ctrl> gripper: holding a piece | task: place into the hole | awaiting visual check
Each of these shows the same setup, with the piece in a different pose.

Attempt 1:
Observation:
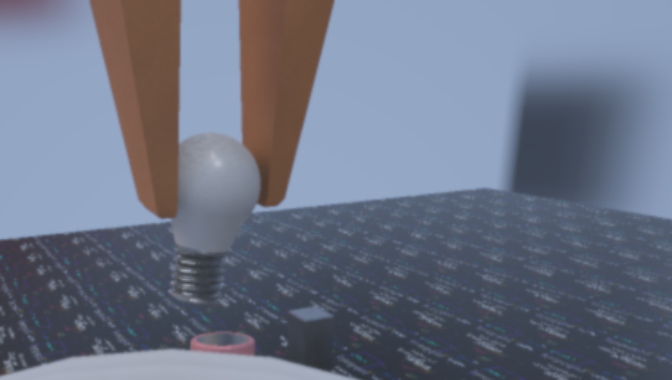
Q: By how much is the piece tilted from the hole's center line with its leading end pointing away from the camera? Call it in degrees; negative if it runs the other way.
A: 5
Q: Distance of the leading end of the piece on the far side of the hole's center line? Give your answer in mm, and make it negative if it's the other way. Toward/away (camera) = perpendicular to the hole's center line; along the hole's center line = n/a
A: -2
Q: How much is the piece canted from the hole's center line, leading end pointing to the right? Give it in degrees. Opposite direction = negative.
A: -9
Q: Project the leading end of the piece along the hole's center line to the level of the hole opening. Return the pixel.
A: [195, 341]

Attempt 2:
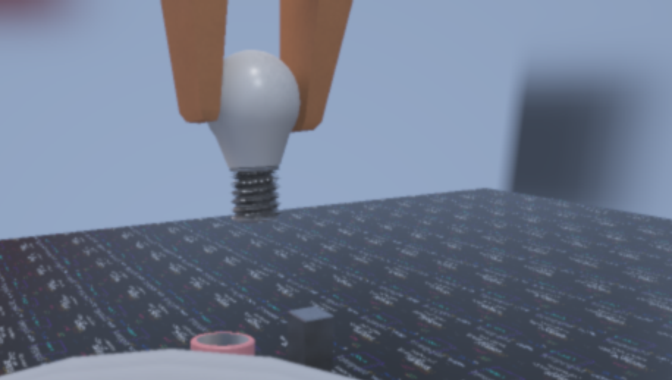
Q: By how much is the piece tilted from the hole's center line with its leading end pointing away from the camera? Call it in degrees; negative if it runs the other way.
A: 2
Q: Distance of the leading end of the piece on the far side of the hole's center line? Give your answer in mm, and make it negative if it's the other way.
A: 6
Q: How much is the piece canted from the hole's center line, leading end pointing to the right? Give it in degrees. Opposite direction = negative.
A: 3
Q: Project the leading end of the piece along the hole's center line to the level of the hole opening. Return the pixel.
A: [256, 333]

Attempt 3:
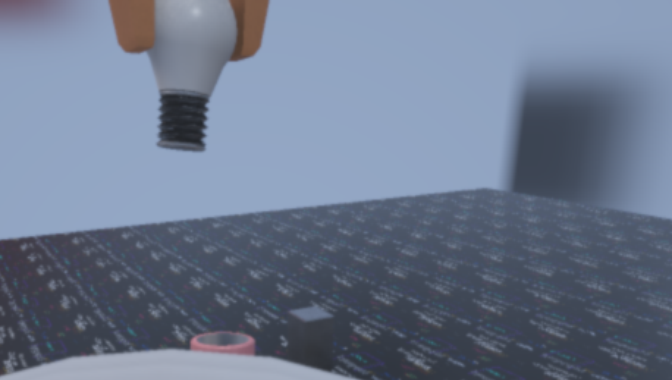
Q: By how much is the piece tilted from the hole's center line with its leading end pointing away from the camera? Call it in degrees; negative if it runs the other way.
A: -3
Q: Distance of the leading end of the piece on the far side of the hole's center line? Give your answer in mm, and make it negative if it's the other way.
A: 10
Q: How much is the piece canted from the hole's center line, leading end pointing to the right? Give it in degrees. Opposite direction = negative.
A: -5
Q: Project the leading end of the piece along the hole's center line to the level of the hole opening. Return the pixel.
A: [185, 330]

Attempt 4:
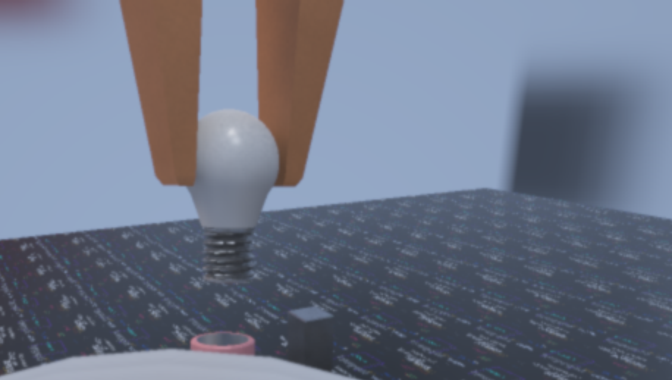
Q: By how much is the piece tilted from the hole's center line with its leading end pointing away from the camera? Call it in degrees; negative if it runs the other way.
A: 1
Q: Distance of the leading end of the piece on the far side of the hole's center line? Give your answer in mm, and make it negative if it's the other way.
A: -3
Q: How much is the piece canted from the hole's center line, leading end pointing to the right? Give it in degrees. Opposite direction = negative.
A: -1
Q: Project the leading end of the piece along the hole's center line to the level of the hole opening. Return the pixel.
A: [228, 342]

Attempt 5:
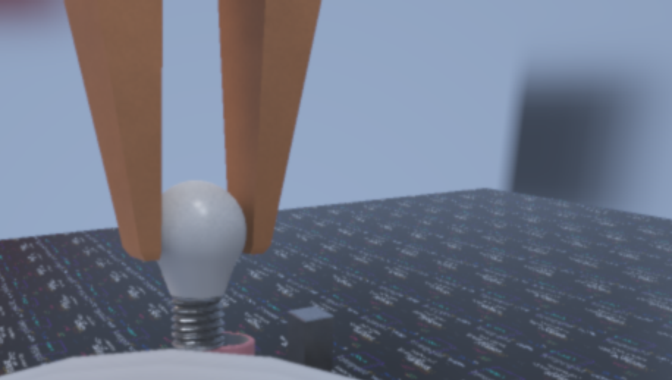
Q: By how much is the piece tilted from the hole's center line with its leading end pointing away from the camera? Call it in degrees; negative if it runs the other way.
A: 1
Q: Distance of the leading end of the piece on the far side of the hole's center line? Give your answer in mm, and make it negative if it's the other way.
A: -6
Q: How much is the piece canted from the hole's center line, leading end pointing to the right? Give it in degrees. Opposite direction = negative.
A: 0
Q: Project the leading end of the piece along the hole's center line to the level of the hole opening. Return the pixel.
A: [198, 346]

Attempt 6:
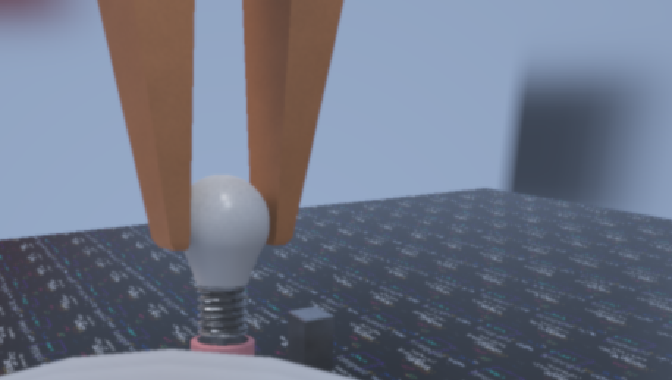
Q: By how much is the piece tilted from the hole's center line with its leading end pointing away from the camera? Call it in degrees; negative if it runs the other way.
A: 0
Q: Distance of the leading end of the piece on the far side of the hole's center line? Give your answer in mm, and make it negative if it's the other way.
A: 0
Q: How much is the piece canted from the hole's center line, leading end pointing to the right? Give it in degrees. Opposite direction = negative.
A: 0
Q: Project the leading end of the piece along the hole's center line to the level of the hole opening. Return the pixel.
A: [222, 339]

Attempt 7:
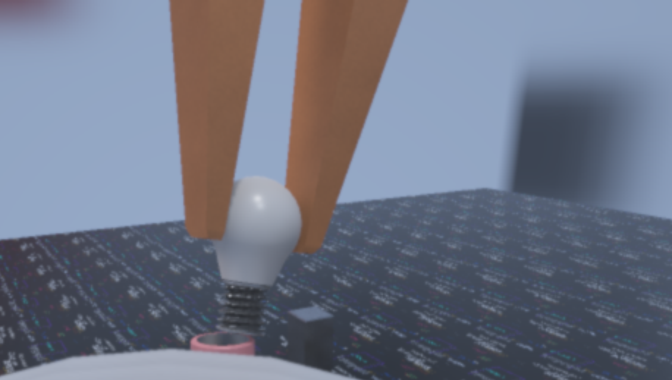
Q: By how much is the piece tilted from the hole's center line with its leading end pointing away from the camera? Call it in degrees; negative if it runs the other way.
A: -7
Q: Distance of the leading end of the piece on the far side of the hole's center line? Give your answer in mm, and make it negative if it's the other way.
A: 1
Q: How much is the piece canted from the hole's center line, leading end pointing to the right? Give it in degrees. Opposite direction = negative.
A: -8
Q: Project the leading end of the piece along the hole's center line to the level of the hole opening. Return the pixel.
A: [240, 338]

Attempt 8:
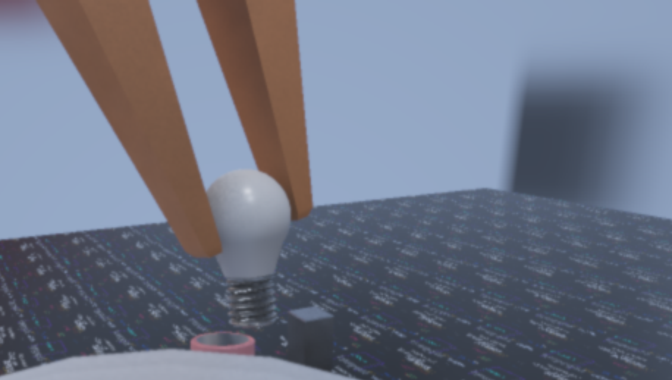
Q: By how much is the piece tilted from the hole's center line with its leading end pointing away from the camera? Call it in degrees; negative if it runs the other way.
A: 1
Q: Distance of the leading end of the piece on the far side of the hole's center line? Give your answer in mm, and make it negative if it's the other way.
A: 7
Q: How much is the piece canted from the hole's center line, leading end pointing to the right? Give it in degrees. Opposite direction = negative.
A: 4
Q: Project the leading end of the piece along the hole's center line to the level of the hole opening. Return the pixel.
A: [252, 332]
